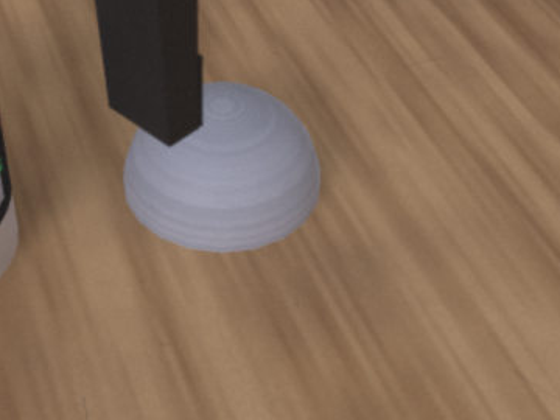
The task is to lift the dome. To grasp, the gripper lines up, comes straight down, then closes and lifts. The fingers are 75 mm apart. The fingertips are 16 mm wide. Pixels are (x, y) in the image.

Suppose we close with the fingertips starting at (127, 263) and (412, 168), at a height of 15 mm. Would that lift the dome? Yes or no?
No
